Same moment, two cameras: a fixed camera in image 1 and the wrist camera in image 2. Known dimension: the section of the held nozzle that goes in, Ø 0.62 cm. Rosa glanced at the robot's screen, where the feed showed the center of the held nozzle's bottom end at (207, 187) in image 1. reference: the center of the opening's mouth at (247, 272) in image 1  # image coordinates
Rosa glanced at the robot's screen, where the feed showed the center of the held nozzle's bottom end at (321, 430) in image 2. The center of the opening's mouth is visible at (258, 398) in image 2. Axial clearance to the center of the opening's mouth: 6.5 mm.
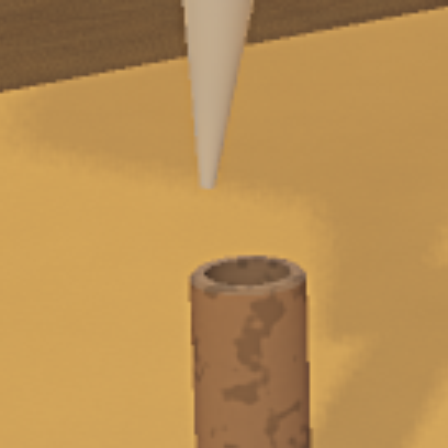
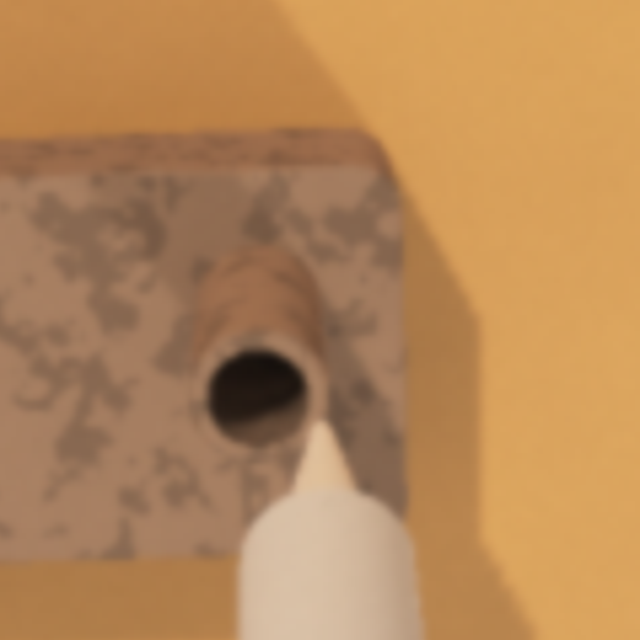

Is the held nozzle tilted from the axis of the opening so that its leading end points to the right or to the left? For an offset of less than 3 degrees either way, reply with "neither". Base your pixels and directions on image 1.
Left
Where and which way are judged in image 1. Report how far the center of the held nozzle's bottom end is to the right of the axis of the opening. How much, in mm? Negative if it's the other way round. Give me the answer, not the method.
-3.1
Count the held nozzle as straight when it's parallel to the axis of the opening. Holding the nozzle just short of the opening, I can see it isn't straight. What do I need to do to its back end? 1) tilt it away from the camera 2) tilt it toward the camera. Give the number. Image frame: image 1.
2
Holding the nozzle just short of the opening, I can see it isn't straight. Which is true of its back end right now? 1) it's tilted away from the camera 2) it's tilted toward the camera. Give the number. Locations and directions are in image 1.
1
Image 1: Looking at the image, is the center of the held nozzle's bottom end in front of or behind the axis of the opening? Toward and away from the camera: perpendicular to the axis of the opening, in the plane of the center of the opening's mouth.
Behind
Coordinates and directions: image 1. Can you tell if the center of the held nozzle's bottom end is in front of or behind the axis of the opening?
Behind
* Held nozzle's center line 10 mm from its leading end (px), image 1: (214, 64)
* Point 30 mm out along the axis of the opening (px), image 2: (256, 554)
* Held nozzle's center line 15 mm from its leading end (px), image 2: (326, 540)
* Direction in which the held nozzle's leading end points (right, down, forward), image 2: [0.01, -0.40, 0.92]
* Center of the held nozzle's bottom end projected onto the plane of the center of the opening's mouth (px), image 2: (319, 401)
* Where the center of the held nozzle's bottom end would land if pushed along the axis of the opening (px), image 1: (209, 263)
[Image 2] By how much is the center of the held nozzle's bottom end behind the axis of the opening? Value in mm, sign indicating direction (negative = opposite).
0.4
